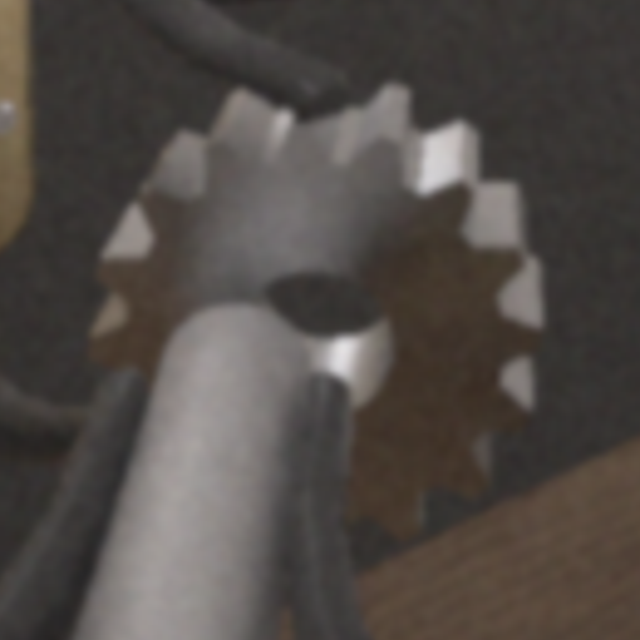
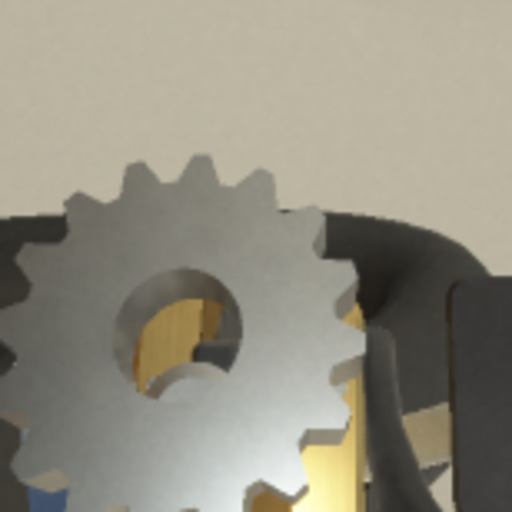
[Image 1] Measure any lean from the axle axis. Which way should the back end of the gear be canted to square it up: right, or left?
It should be canted left.

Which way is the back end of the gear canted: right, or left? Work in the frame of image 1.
It's canted right.

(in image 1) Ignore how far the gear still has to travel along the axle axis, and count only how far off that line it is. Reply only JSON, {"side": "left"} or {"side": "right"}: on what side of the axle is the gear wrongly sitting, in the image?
{"side": "right"}

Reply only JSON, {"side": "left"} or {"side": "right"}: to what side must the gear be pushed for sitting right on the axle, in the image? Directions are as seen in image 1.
{"side": "left"}

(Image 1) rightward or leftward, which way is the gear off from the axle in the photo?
rightward
